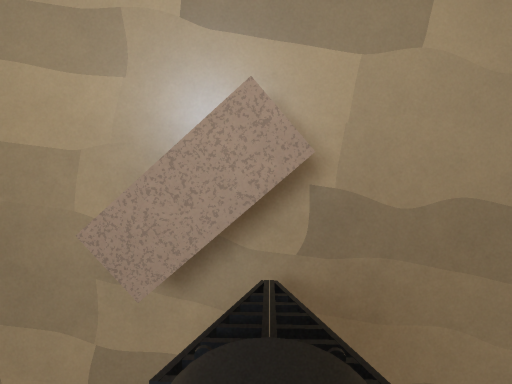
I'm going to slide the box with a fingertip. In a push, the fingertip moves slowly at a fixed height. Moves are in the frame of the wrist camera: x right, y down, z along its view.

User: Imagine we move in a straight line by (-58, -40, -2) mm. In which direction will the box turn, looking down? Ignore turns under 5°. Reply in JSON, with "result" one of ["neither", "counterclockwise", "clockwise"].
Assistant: {"result": "clockwise"}
